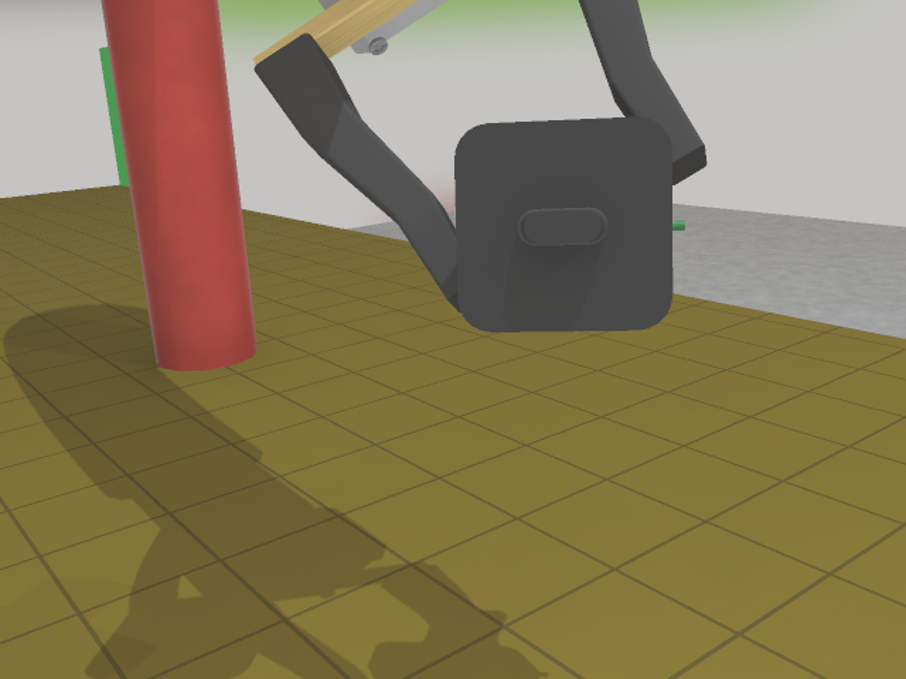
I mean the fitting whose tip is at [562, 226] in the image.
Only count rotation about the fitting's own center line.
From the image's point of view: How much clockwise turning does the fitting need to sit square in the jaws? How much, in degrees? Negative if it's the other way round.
-30
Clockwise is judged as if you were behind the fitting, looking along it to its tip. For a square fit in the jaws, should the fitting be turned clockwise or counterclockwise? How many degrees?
clockwise, 30°
